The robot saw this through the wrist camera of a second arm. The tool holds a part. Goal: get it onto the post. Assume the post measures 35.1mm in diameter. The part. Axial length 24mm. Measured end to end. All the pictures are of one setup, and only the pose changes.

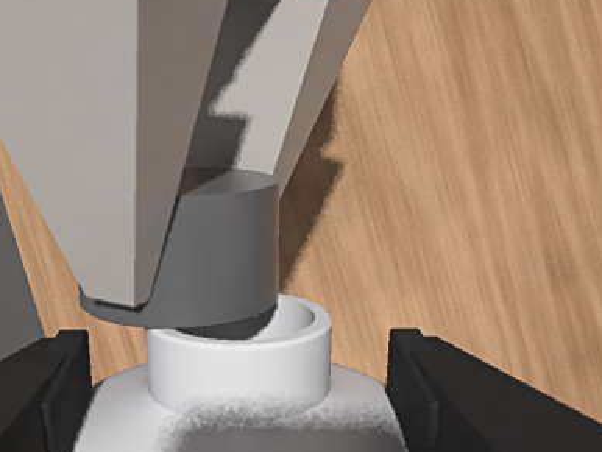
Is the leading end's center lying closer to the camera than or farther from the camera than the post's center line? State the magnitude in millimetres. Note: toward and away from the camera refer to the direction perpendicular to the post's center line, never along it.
Farther, 11.6 mm
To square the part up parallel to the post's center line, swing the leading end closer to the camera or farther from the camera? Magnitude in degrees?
0 degrees
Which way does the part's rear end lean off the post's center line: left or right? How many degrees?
0 degrees
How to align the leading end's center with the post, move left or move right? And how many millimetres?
Right, 11.5 mm
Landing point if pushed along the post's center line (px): [179, 298]
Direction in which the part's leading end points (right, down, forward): [0.01, 0.94, 0.33]
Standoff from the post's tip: 0.1 mm

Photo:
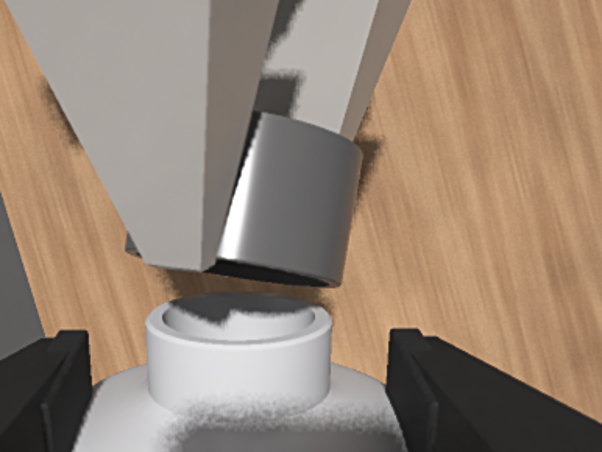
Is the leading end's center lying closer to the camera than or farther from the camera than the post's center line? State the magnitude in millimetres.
Closer, 2.0 mm
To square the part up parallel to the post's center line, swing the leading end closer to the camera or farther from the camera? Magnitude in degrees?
Farther, 19 degrees
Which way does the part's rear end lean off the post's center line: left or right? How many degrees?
Right, 9 degrees
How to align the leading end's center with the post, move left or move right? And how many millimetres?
Right, 1.0 mm
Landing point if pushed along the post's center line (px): [233, 318]
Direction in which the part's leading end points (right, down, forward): [-0.16, 0.99, 0.01]
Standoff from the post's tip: 9.2 mm

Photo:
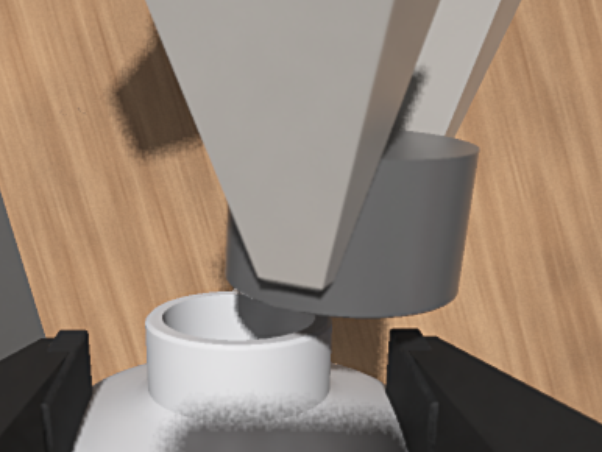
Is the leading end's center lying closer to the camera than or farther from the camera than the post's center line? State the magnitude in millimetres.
Closer, 8.2 mm
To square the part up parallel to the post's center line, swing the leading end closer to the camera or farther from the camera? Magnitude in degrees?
Closer, 2 degrees
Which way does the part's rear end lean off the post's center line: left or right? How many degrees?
Right, 3 degrees
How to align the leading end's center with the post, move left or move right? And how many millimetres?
Left, 18.1 mm
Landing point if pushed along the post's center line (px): [337, 330]
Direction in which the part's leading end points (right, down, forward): [-0.04, 0.93, 0.37]
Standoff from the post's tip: 9.3 mm
